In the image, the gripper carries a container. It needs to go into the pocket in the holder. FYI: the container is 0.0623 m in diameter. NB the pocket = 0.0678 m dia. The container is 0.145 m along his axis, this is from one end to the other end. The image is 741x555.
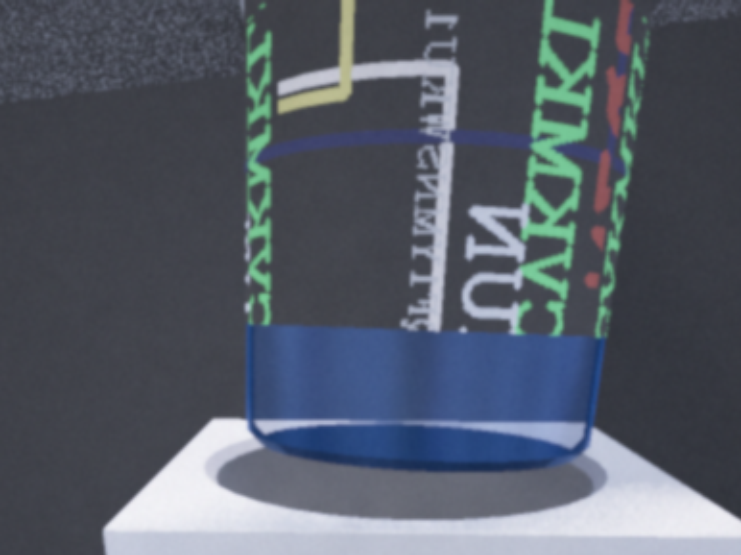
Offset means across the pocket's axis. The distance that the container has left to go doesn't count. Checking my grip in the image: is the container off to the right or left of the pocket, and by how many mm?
Right, 2.2 mm
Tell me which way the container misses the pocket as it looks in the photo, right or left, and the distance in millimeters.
Right, 2.2 millimeters
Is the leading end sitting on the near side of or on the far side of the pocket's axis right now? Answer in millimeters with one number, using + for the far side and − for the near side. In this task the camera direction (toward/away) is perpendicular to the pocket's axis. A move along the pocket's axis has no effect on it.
+4.1
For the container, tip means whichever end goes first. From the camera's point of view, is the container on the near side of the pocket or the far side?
The far side.
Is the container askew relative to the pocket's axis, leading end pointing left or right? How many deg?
1.3° left
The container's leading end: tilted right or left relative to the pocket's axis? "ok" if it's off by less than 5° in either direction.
ok
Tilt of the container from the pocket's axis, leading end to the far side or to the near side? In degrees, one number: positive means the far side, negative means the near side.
-3.6
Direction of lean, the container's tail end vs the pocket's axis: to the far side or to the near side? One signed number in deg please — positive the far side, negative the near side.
+3.6
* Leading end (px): [414, 443]
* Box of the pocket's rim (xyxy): [215, 425, 594, 516]
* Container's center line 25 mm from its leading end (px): [424, 300]
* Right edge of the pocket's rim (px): [590, 465]
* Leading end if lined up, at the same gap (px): [402, 447]
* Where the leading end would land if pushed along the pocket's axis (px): [414, 455]
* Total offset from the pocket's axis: 4.7 mm
